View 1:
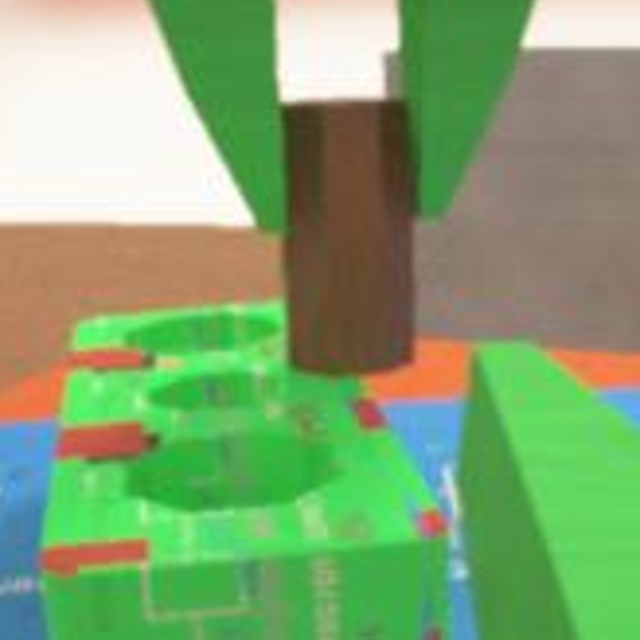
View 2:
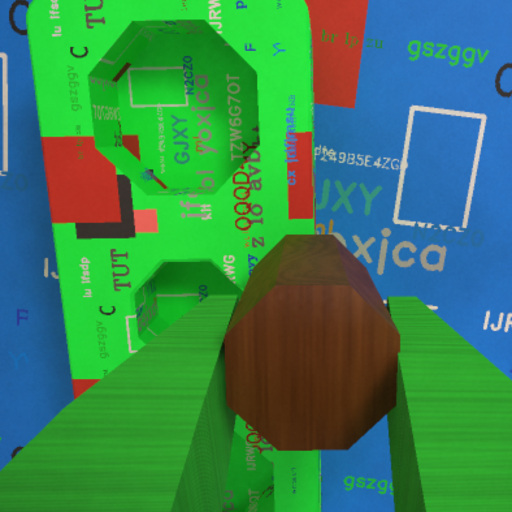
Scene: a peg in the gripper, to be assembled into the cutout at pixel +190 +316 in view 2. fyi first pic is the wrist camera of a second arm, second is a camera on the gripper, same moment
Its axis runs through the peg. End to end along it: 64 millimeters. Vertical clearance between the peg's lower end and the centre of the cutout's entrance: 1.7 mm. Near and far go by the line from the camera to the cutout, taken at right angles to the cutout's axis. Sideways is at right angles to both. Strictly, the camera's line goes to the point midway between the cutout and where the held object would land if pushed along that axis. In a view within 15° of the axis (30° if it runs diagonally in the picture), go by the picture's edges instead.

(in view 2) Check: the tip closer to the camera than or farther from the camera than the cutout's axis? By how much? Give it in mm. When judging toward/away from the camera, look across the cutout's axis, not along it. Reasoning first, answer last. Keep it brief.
View 2: tip at [309, 289], cutout at [190, 316]
View 1: tip at [349, 360], cutout at [213, 389]
Let g be the gap along the axis, d the offset away from view 2's camera, and s the offset to the right in view 2
s ≈ 28.0 mm
In view 2 it looks -24.7 mm out along the axis: 0.35 g + 0.91 d - 0.2 s = -24.7
In view 1 it looks 4.2 mm out along the axis: 0.96 g - 0.26 d - 0.11 s = 4.2
Solving: g = 1.7 mm, d = -21.7 mm
Answer: 21.7 mm closer
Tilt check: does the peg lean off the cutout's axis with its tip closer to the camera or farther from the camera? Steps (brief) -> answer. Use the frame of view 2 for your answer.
If it were straight, the peg would be seen about 14° from end-on
It's seen about 13° from end-on
Its rear end leans 14 - 13 = 1° closer to the camera, so its tip points farther from the camera
Answer: Farther
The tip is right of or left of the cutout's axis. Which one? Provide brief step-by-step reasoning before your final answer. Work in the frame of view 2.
Tip at [309, 289], cutout at [190, 316]
Gap along the axis ≈ 1.7 mm
Pushed straight in, it lands at [309, 288]
Its miss has a component of 99.2 px right
Scale that way ≈ 3.54 px/mm
Offset = 99.2 / 3.54 = 28.0 mm
Answer: Right
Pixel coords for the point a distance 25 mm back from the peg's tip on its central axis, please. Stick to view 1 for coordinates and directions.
[346, 261]
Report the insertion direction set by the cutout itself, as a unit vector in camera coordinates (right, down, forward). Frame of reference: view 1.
[0.08, 0.97, 0.25]
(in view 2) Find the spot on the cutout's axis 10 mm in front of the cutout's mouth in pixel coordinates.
[182, 327]
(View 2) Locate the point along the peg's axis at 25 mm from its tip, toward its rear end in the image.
[310, 313]
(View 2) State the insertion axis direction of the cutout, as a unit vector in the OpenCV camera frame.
[0.01, -0.25, 0.97]
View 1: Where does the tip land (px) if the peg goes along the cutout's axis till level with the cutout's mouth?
[350, 367]
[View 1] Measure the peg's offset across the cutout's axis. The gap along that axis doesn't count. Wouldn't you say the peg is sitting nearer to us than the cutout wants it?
No
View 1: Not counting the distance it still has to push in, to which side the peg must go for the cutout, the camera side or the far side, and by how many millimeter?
To the camera side, 10.9 mm.
